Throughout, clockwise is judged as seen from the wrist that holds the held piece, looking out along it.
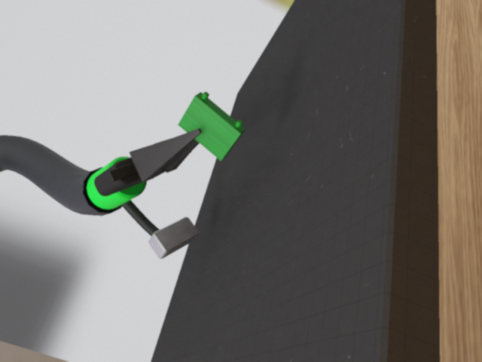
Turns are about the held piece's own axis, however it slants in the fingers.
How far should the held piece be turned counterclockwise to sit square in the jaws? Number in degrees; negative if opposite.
17

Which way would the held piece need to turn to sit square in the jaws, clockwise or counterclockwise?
Counterclockwise
